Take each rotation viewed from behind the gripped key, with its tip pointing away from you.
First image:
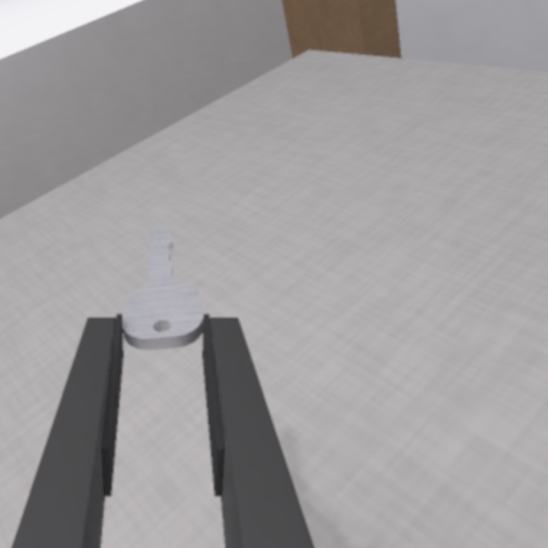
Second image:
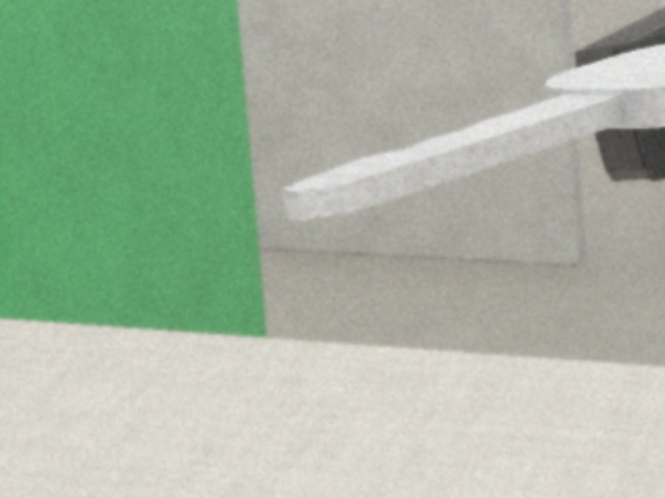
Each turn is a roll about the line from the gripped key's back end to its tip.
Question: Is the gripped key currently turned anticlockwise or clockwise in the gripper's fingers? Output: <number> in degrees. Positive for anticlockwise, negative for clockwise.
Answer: 6
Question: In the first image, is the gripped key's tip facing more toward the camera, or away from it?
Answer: Away
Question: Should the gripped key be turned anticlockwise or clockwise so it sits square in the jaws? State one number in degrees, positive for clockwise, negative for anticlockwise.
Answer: 6
